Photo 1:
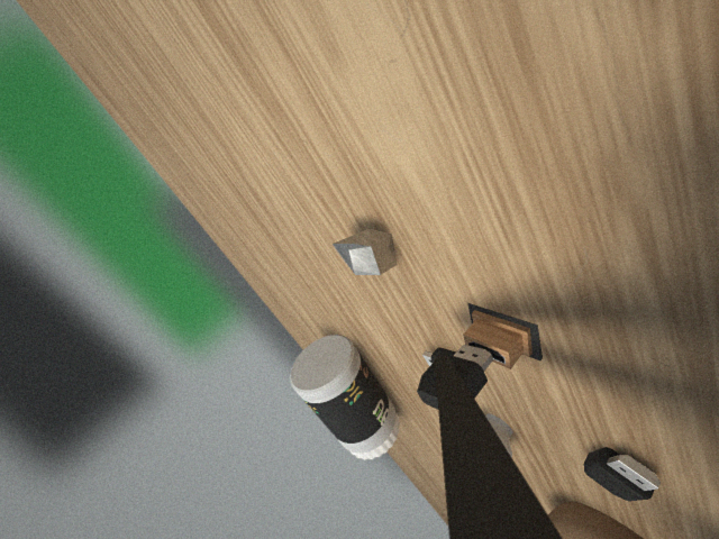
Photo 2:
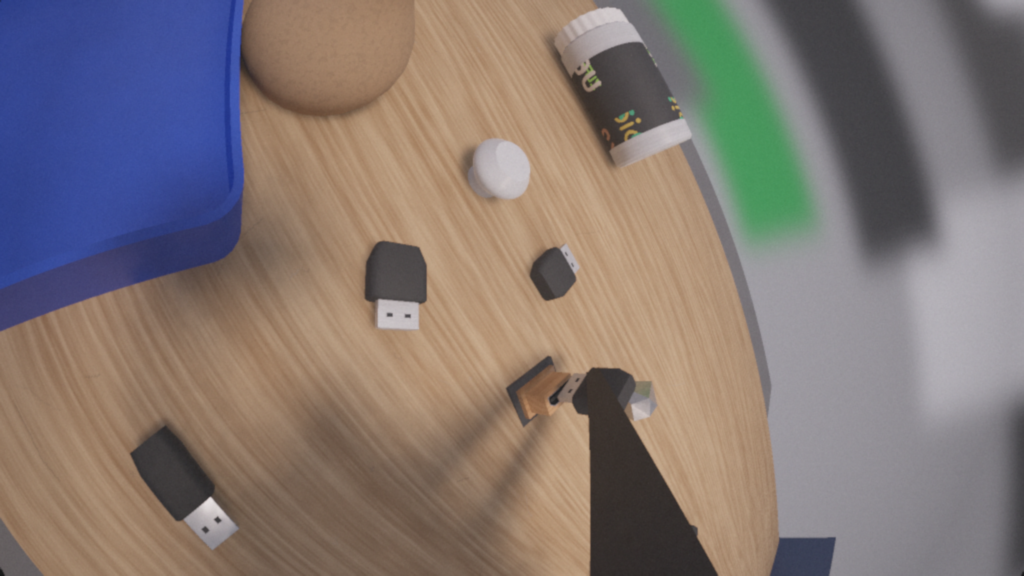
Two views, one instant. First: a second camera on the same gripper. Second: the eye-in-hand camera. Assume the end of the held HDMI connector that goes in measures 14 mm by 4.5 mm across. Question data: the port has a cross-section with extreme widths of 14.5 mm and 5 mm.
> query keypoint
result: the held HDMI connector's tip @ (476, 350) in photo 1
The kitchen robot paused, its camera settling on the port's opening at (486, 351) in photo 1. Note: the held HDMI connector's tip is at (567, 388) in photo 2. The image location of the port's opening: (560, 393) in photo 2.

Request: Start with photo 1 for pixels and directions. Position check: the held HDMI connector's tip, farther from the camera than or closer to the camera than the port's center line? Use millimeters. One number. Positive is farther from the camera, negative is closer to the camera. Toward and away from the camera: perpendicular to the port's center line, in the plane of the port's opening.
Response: +2.2
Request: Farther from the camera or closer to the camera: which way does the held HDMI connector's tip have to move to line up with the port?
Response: closer
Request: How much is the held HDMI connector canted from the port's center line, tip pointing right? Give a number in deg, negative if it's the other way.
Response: 0.0
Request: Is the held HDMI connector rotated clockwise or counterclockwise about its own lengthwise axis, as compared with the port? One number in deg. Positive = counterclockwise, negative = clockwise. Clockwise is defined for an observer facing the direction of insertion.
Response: +13.7
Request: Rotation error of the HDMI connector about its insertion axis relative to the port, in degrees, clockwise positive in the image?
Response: -13.7
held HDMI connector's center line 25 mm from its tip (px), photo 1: (438, 397)
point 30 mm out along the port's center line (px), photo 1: (439, 409)
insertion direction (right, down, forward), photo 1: [0.69, -0.55, 0.46]
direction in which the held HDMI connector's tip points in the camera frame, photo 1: [0.69, -0.55, 0.46]
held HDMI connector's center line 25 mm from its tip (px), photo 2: (620, 393)
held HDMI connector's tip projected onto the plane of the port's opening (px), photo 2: (565, 388)
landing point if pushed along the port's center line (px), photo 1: (477, 348)
